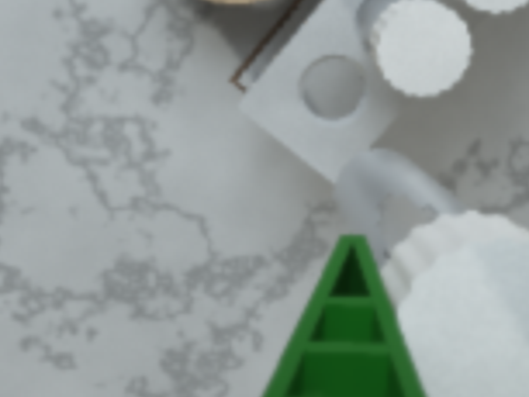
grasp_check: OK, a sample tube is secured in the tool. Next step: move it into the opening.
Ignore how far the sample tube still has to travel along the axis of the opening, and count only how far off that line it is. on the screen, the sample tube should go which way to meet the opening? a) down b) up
b
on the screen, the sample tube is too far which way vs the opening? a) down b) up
a
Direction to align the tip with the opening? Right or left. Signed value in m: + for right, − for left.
-0.001
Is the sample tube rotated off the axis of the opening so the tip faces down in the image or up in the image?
down
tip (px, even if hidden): [378, 192]
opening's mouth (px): [333, 91]
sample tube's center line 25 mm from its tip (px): [399, 219]
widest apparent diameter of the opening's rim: 64 px
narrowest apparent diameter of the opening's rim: 61 px
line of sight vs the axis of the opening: 14 deg
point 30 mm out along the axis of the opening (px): [344, 115]
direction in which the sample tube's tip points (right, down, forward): [0.00, -0.15, 0.99]
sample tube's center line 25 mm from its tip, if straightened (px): [399, 238]
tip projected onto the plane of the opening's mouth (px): [335, 97]
